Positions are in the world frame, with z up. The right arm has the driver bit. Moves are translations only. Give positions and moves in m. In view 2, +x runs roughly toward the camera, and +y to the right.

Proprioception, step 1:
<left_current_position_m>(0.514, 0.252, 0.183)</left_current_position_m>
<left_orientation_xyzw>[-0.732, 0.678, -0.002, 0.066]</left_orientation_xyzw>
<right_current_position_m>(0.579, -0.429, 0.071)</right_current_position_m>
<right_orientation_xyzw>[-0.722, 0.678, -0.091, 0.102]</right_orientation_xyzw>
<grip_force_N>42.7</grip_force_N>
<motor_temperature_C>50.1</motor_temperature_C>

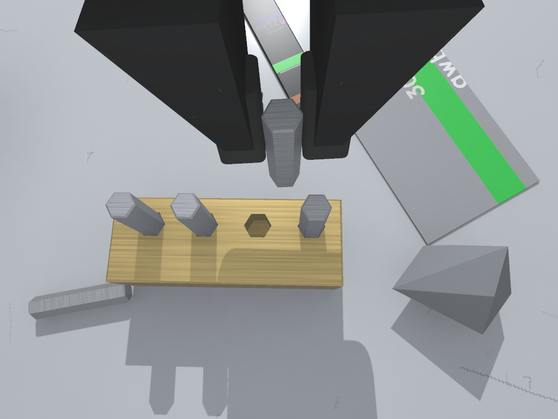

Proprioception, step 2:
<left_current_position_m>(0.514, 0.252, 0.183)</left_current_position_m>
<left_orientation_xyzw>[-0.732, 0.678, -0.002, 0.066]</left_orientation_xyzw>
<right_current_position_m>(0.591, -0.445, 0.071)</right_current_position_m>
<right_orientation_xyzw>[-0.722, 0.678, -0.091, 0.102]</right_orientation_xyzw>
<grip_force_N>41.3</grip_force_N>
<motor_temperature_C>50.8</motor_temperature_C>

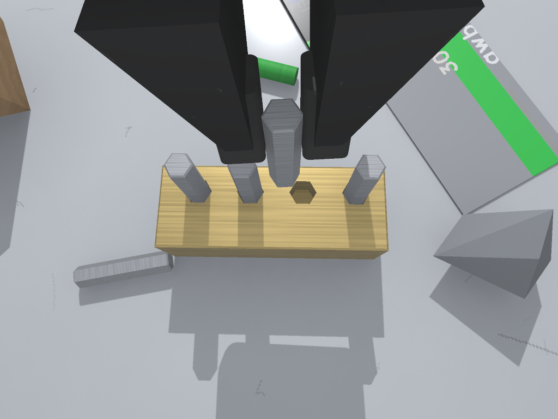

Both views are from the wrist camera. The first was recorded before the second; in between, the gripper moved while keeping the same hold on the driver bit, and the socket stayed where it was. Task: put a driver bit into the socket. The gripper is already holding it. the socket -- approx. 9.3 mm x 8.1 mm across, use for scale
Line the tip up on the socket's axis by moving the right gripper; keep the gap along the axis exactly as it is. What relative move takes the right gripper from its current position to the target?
(-0.002, 0.006, 0.000)
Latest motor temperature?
50.8 C
